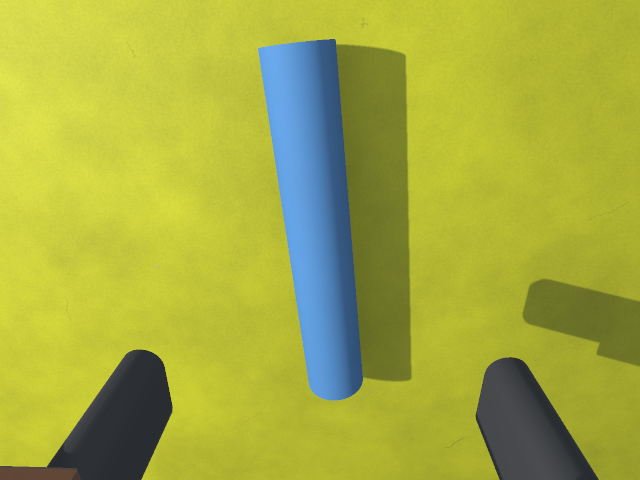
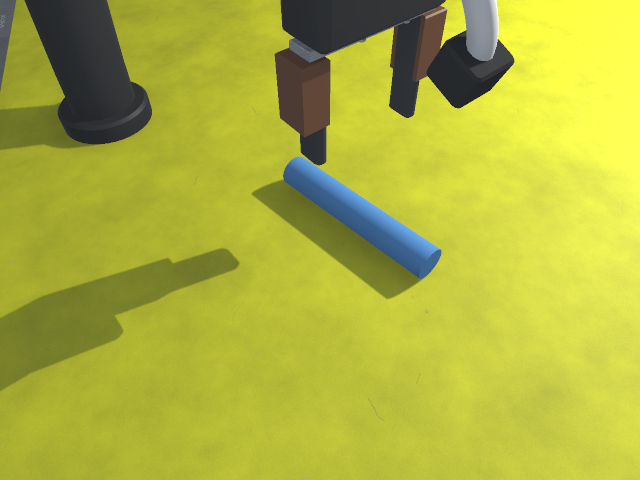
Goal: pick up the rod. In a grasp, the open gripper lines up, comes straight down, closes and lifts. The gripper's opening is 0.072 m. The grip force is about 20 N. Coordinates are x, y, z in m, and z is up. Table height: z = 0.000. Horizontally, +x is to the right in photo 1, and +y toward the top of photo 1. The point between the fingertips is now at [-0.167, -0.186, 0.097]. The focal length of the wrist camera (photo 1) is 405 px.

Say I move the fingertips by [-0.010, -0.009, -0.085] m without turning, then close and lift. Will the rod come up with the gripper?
Yes.

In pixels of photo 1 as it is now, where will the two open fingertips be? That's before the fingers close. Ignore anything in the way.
[223, 255] and [387, 258]

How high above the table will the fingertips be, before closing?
0.012 m

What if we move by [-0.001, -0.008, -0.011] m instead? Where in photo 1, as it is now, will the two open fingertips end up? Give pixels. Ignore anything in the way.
[186, 374] and [453, 380]

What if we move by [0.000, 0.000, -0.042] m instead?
[218, 289] and [435, 292]

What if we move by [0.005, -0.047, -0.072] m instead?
[257, 346] and [419, 349]

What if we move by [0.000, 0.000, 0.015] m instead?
[143, 437] and [502, 446]

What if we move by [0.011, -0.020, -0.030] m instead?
[249, 361] and [473, 366]

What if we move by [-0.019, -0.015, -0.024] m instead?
[147, 359] and [381, 364]

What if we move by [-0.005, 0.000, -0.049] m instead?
[209, 279] and [417, 282]

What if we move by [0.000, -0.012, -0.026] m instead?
[208, 350] and [443, 355]
